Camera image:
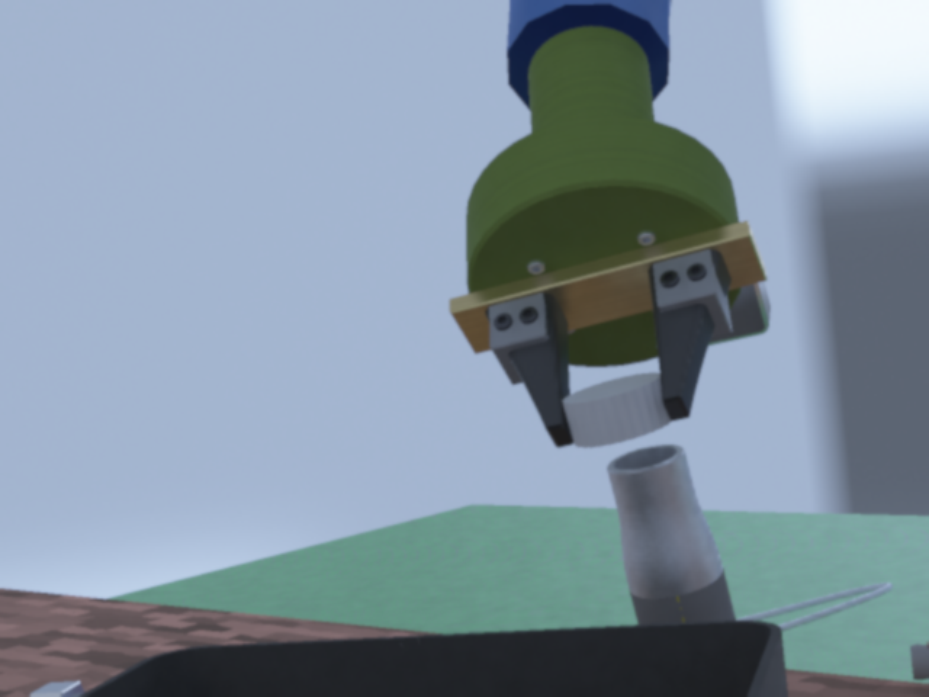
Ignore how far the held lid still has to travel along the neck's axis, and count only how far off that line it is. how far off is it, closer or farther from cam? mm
closer, 4 mm

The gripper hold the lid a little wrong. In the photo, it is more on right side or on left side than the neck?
Left side

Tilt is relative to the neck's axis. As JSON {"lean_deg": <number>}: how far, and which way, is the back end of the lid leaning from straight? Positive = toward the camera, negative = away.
{"lean_deg": -4}

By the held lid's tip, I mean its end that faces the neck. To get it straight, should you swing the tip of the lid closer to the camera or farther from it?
farther

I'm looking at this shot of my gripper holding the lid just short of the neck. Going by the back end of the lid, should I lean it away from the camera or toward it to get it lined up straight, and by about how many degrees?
Toward the camera, 4°
